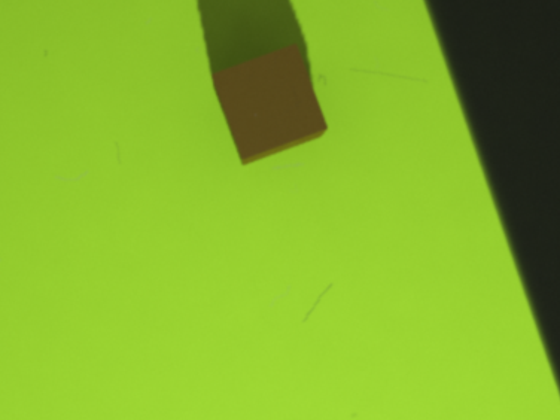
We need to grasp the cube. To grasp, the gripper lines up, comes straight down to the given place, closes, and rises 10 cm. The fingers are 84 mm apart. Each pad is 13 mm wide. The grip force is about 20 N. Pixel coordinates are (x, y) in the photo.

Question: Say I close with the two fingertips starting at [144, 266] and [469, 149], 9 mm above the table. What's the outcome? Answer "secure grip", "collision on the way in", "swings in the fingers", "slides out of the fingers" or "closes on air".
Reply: closes on air
